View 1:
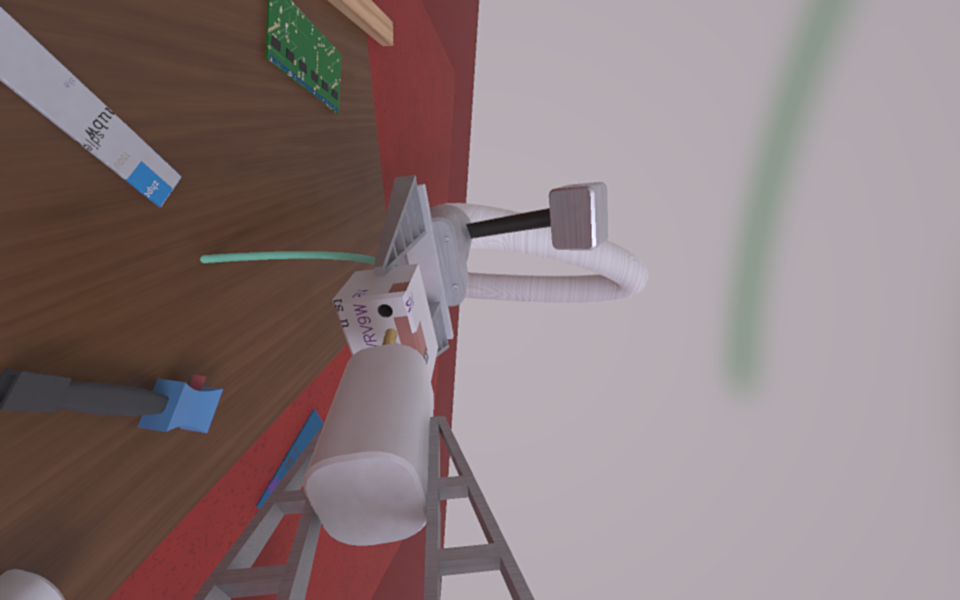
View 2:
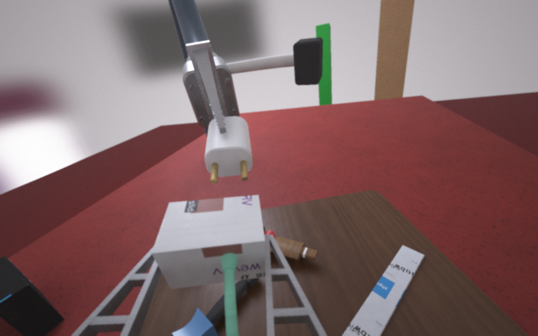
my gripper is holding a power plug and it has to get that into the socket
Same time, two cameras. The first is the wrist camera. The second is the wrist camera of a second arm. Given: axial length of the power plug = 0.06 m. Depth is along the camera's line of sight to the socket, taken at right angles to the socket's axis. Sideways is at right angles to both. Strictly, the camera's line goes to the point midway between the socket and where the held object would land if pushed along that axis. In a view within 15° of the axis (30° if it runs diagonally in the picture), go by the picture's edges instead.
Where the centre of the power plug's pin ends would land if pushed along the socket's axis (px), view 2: [228, 200]
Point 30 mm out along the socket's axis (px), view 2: [230, 176]

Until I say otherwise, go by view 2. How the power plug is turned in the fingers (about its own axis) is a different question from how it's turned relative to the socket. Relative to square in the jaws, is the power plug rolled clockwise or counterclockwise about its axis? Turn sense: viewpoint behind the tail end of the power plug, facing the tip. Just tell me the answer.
Counterclockwise
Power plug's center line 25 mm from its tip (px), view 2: [229, 155]
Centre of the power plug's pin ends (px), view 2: [229, 180]
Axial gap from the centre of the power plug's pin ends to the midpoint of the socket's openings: 0.0175 m
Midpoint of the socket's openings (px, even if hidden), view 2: [230, 208]
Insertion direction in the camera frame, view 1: [0.02, -0.46, 0.89]
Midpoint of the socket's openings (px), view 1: [391, 330]
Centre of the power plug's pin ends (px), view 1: [397, 354]
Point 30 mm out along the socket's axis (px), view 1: [371, 376]

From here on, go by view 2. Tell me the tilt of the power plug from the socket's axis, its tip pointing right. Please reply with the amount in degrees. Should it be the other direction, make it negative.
1

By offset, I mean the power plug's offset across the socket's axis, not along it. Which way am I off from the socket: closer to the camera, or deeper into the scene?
Closer to the camera.

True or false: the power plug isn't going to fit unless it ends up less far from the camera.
False

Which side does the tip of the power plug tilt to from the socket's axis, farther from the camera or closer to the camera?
Farther

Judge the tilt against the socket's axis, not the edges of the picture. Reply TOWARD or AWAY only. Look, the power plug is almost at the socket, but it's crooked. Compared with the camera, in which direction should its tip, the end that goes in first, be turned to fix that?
TOWARD
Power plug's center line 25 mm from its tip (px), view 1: [388, 400]
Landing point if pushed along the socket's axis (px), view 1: [406, 329]
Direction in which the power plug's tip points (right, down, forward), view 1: [-0.08, -0.45, 0.89]

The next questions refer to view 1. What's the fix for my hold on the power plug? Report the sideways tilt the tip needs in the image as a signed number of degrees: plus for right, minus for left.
5°

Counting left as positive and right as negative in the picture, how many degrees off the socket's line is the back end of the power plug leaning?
-5°
